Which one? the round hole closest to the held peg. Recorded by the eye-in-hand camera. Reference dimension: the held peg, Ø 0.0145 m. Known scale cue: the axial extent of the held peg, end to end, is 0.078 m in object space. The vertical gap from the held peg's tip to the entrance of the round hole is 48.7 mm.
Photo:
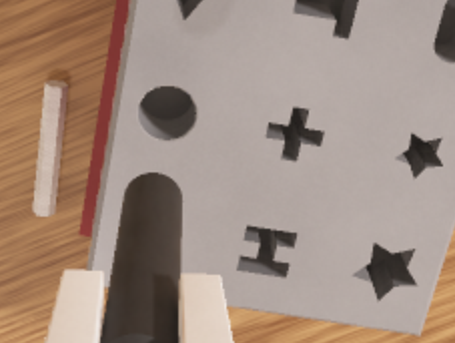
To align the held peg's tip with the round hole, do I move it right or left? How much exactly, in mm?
3.6 mm right
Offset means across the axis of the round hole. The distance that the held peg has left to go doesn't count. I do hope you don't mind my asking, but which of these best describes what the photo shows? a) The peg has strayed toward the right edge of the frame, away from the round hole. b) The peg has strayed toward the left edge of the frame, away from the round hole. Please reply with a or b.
b
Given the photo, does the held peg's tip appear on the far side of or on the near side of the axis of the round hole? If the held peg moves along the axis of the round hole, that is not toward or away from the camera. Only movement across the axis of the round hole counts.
Far side
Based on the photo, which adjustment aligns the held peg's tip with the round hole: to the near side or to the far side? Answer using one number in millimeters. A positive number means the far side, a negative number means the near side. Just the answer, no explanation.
-3.7
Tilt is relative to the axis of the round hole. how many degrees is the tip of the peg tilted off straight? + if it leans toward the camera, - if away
-2°
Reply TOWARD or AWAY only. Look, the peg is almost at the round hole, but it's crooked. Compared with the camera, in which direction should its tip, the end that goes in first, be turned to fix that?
TOWARD
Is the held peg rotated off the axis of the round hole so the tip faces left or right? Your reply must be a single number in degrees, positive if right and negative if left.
2
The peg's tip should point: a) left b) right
a
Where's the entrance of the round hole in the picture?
(167, 113)
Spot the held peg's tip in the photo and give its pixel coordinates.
(153, 197)
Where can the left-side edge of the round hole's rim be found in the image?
(138, 113)
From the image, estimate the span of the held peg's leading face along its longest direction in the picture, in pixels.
45
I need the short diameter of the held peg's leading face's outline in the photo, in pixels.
41
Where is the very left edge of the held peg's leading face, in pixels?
(130, 196)
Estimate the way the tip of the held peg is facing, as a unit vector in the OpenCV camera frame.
[0.04, -0.36, 0.93]
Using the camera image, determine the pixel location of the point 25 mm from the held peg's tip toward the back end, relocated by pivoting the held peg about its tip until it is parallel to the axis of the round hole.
(152, 244)
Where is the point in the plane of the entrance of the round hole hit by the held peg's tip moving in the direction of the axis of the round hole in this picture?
(154, 125)
